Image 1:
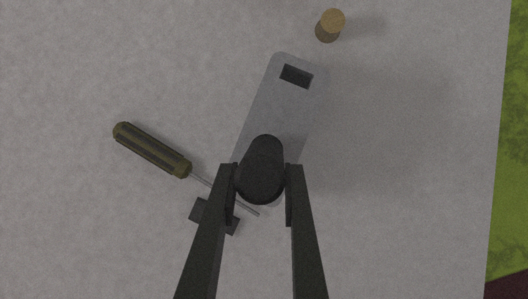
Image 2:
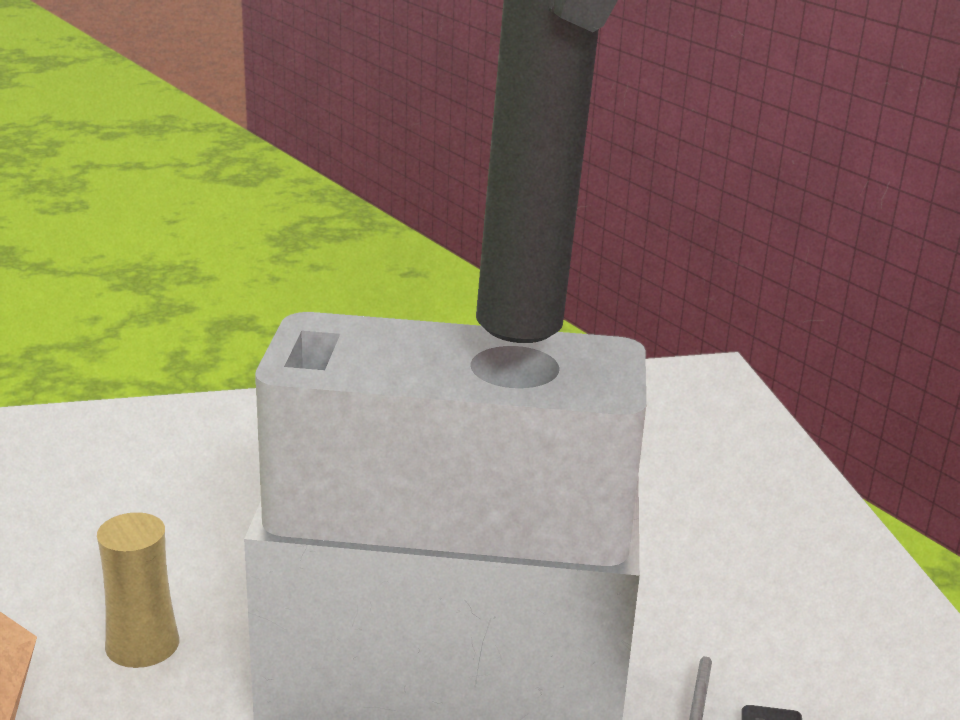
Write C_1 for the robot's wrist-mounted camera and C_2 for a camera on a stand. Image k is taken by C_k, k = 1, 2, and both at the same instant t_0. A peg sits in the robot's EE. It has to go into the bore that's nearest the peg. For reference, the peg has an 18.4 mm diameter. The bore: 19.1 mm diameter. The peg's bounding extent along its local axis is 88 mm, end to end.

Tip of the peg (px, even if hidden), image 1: [265, 153]
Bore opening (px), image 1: [266, 151]
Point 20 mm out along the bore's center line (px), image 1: [265, 153]
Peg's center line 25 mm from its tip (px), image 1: [264, 158]
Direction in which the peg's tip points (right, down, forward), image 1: [0.03, -0.11, 0.99]
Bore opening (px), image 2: [515, 366]
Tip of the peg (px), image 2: [518, 327]
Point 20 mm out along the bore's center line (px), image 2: [520, 281]
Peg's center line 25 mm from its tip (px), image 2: [530, 216]
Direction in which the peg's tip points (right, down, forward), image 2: [-0.08, 0.88, 0.46]
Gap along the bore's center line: 9.3 mm
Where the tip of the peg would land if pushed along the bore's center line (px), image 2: [516, 366]
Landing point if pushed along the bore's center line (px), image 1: [266, 151]

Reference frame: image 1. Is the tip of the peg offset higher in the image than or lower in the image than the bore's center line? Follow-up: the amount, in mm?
0.3 mm lower

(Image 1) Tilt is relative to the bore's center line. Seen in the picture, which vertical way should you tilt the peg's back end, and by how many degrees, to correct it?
Up, 2°

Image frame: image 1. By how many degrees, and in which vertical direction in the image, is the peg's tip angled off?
2° up

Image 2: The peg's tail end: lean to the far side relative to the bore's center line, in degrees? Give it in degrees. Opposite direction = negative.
1

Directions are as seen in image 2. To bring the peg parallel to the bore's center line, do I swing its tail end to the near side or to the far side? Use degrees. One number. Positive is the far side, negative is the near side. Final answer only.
-1
